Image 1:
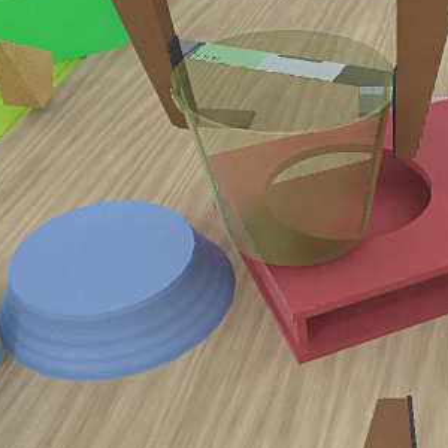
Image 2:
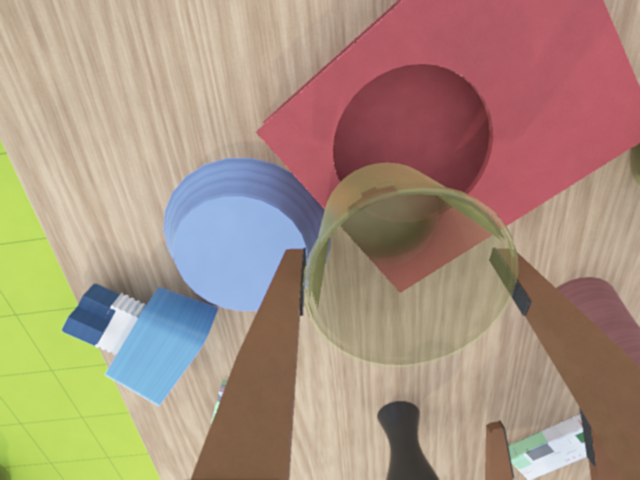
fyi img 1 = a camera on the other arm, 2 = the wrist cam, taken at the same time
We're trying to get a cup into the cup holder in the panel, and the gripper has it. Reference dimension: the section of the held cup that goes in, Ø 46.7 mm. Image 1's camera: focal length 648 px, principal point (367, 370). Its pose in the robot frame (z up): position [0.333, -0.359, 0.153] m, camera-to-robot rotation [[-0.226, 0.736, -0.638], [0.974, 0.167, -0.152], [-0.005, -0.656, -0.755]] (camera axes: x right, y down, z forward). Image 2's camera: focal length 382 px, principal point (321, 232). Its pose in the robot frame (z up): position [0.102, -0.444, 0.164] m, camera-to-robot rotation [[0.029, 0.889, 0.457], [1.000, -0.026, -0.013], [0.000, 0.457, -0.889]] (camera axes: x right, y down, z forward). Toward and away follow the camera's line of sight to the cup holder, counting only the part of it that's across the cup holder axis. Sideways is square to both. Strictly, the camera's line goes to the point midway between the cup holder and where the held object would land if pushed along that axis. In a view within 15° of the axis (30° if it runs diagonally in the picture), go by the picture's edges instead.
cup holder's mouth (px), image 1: (348, 187)
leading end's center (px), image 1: (296, 219)
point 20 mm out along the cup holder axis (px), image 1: (346, 134)
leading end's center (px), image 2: (382, 219)
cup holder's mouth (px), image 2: (412, 150)
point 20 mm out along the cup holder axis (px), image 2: (425, 166)
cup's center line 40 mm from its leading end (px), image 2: (404, 275)
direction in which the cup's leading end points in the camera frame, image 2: [-0.03, -0.45, 0.89]
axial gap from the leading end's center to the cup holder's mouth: 3.5 mm
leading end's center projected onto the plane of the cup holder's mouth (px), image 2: (381, 216)
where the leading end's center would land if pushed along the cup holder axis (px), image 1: (297, 228)

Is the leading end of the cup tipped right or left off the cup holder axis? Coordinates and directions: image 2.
left

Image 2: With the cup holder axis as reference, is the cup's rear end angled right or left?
right

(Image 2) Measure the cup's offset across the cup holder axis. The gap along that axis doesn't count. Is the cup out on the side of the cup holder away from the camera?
Yes

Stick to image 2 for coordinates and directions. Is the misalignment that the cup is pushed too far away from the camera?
Yes

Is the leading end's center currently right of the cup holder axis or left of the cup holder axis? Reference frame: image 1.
left

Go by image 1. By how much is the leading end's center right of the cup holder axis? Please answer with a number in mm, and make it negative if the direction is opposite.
-18.1
